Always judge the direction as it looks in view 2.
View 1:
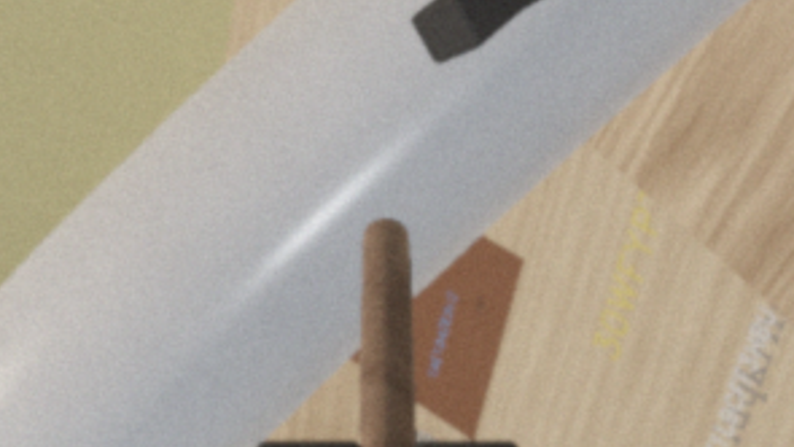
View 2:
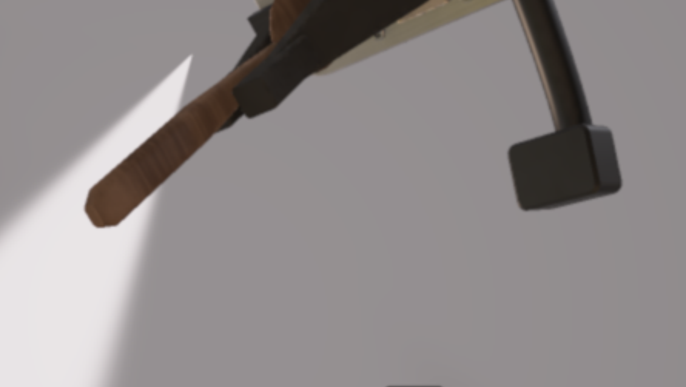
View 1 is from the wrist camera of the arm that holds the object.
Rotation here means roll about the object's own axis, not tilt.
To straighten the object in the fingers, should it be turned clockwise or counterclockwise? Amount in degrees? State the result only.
Counterclockwise, 4 deg
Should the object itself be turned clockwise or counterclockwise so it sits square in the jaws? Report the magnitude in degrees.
Counterclockwise, 4 deg
